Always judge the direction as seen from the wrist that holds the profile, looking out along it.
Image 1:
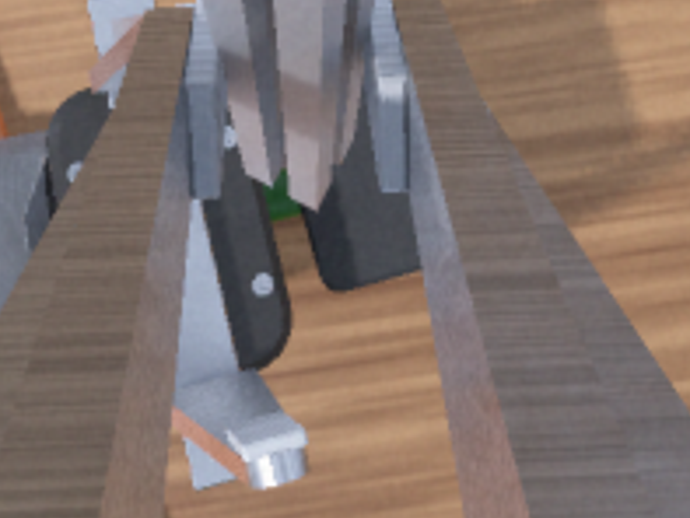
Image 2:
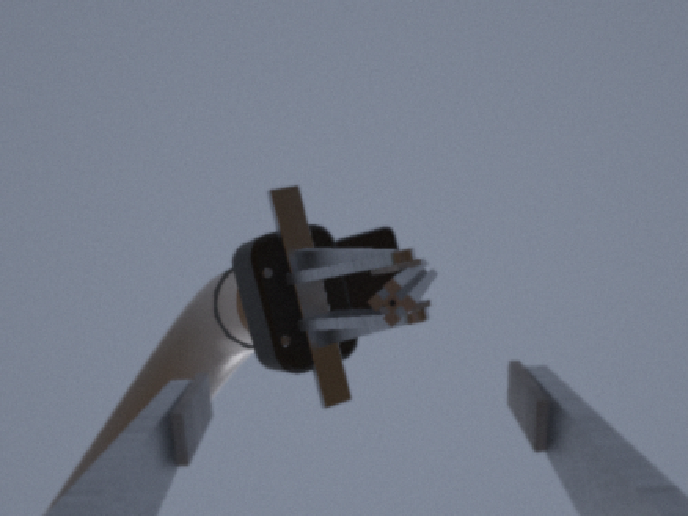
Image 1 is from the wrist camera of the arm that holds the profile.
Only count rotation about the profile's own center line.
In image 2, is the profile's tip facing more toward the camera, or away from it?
toward
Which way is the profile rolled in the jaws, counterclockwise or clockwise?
clockwise
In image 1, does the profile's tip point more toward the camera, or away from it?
away
